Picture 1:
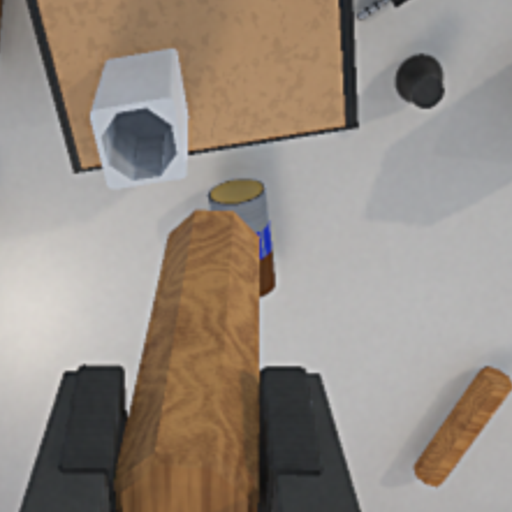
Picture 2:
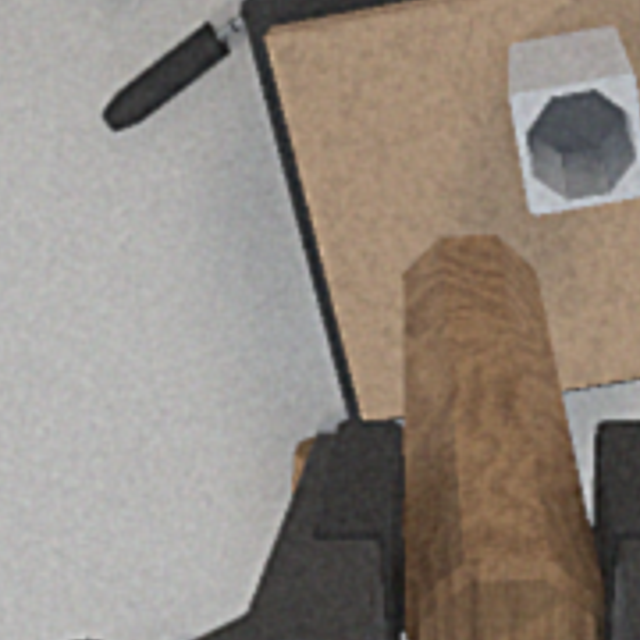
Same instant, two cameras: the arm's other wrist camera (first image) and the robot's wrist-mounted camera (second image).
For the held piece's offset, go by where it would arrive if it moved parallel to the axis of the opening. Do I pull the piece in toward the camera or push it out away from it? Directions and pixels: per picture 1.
Push it out away from the camera, 5 mm.
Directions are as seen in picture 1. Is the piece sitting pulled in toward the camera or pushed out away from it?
Pulled in toward the camera, 5 mm.
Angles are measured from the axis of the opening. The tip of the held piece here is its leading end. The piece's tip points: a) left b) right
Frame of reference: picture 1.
b
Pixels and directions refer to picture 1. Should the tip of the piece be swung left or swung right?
It should be swung left.
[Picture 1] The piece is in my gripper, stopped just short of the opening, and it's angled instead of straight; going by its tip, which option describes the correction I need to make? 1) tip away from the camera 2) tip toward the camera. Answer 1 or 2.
2
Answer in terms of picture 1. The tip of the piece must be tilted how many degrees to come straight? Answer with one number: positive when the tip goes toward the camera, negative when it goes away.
+2.9°
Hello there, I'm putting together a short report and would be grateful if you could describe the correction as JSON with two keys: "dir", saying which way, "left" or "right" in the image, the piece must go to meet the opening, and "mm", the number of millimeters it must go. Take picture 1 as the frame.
{"dir": "left", "mm": 19}
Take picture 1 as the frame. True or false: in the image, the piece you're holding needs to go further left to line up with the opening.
True
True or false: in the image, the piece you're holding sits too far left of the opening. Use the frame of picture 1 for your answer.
False
